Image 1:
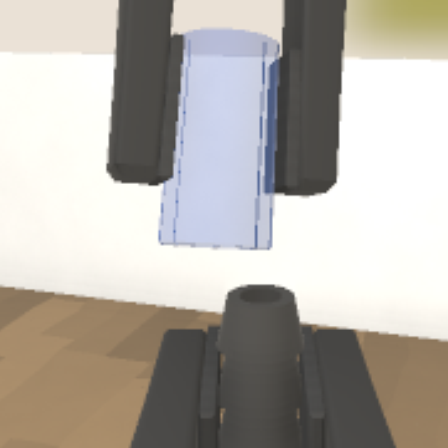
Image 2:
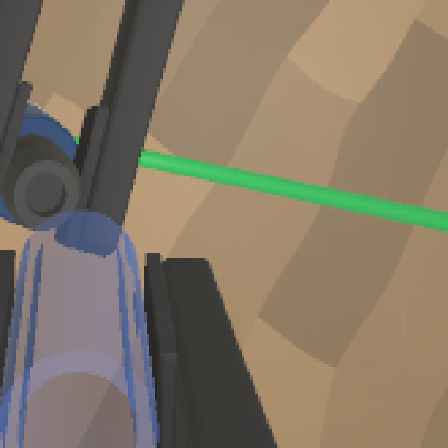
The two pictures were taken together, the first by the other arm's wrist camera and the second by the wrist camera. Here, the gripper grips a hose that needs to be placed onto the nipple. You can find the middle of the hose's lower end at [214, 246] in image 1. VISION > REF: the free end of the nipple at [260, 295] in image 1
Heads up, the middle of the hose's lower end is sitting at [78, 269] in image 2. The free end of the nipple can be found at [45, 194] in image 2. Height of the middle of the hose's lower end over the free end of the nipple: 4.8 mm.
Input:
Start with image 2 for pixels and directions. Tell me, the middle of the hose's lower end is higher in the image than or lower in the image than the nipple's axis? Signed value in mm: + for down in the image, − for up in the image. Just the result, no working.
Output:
+9.8
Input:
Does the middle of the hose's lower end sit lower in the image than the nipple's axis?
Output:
yes
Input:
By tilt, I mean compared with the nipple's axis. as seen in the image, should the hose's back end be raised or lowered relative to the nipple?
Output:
it should be raised.
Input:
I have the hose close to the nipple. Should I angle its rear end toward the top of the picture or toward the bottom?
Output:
Top
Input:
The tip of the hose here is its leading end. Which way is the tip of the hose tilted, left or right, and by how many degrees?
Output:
Right, 7 degrees
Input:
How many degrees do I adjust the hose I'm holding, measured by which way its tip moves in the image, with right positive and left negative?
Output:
-7°
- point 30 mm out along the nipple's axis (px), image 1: [261, 93]
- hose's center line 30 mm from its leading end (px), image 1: [226, 64]
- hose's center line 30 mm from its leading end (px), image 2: [77, 408]
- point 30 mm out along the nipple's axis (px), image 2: [67, 233]
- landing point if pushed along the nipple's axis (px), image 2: [74, 261]
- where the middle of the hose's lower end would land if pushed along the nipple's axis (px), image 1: [214, 277]
